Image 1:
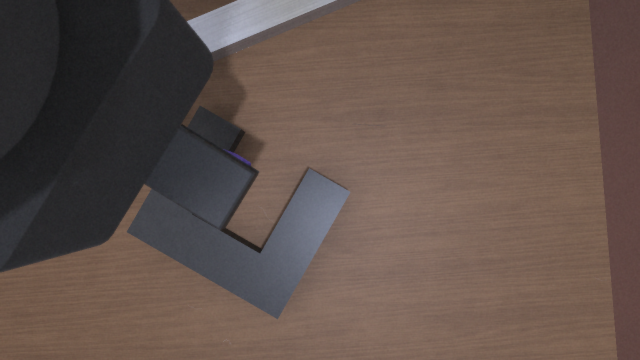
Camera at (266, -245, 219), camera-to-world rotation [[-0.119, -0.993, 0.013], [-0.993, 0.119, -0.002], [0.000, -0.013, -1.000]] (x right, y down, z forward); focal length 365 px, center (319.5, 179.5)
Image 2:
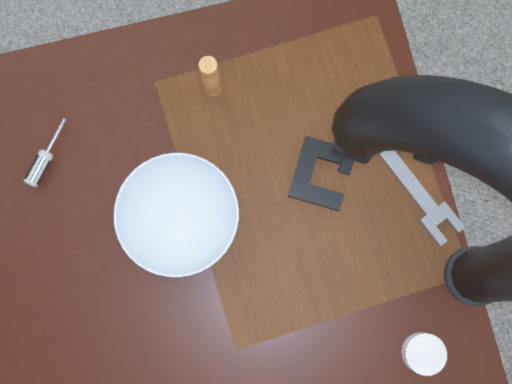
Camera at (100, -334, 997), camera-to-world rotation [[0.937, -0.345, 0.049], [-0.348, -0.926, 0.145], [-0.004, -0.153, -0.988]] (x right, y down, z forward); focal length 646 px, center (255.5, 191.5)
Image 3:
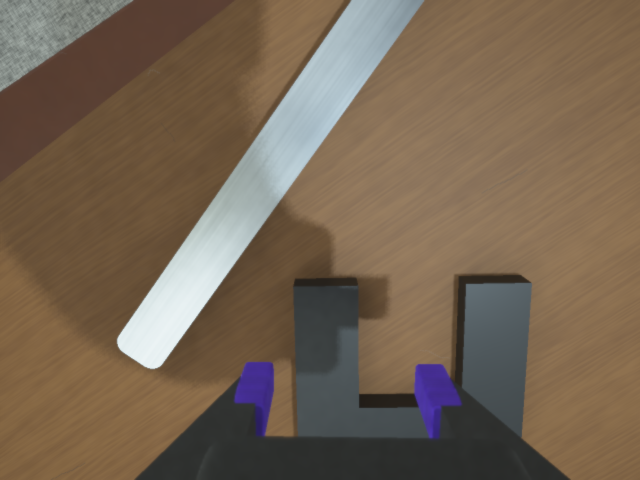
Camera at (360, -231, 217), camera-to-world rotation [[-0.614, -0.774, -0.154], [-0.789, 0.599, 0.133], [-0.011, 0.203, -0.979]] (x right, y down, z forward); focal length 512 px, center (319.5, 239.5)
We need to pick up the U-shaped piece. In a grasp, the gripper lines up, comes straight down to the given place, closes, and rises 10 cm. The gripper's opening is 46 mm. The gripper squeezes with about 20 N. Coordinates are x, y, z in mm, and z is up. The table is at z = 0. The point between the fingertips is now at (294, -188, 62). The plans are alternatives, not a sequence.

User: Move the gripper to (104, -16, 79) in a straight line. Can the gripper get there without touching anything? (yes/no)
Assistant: no

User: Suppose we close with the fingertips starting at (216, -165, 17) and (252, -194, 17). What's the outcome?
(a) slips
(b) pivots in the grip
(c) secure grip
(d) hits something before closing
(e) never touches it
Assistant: e

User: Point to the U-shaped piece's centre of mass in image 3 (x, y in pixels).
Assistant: (408, 383)

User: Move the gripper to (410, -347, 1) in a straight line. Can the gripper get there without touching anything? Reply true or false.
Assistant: false

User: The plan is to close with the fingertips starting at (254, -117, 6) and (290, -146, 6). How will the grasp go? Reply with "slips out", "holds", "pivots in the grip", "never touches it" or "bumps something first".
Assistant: never touches it

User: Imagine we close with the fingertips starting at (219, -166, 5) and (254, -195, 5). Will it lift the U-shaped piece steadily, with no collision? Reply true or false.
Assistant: true

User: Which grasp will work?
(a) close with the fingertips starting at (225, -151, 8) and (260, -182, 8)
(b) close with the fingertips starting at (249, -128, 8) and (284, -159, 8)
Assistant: (a)

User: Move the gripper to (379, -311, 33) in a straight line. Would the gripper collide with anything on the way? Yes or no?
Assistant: No

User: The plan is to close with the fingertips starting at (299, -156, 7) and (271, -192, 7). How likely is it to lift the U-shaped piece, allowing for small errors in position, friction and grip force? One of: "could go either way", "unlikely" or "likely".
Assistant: likely

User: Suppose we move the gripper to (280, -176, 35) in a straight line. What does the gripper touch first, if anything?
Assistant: Nothing
